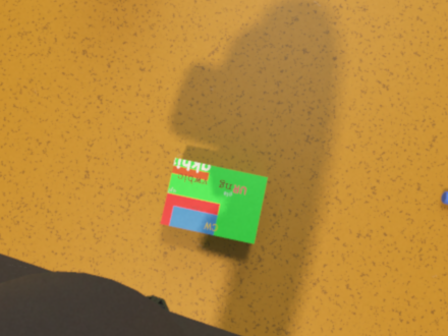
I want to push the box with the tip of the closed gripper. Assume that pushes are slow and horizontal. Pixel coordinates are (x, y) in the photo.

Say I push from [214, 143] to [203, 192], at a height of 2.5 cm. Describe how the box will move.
It slides, and turns counterclockwise by about 15° (seen from above).
